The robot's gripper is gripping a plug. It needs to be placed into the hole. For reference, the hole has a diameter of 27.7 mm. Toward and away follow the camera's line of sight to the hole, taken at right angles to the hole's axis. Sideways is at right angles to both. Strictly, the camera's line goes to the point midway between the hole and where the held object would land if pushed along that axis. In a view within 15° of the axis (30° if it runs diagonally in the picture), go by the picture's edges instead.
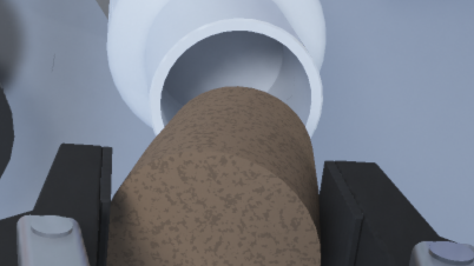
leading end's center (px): [236, 156]
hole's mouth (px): [235, 103]
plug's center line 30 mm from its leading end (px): [211, 240]
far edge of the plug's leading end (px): [257, 221]
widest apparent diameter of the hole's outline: 152 px
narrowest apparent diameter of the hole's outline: 140 px
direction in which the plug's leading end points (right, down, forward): [0.28, -0.38, 0.88]
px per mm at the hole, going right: 5.5
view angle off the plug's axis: 23 degrees
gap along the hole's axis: 23 mm
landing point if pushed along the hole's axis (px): [223, 109]
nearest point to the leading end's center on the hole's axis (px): [250, 149]
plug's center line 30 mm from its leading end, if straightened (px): [261, 239]
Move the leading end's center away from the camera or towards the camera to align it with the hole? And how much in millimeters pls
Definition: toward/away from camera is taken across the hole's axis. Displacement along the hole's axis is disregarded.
0 mm
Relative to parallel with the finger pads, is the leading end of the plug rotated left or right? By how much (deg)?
right, 13 degrees
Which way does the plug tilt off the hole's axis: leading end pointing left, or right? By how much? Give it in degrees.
right, 12 degrees
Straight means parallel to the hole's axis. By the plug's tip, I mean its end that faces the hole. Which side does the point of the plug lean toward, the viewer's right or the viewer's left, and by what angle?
The viewer's right, 12°
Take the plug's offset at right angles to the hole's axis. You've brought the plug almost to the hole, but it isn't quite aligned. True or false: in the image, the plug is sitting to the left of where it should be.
True
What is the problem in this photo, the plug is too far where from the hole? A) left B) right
A
